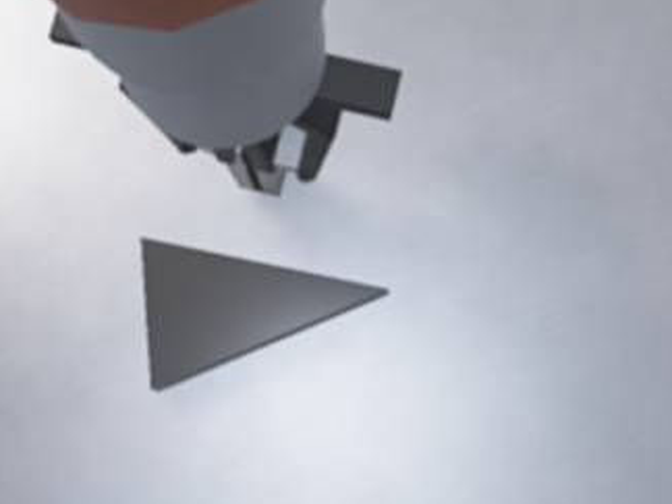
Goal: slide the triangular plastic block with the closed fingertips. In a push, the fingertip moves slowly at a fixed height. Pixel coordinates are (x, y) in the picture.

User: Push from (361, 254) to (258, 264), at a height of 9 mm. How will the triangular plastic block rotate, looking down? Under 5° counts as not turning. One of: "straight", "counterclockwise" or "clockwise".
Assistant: straight
